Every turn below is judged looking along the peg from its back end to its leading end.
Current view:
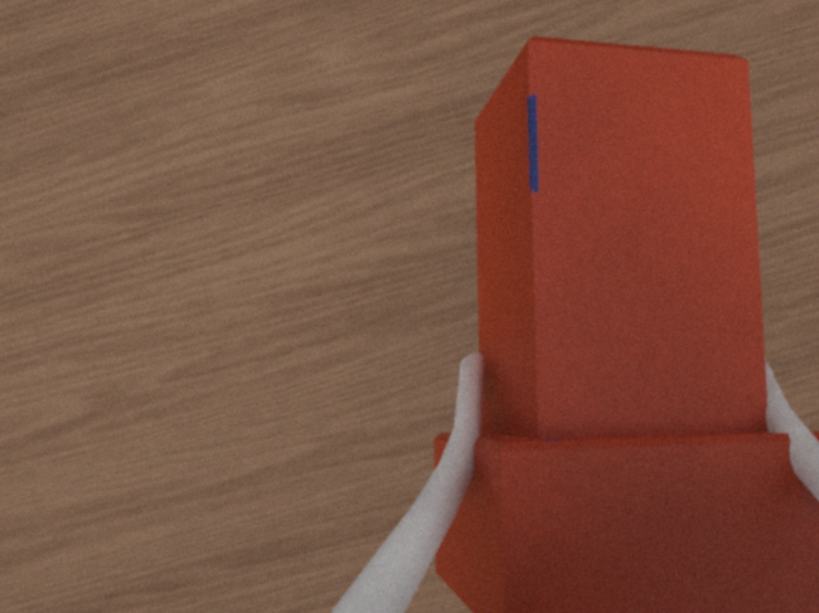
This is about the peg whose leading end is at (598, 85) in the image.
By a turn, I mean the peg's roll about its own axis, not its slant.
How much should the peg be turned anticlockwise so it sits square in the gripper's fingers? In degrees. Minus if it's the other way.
+18
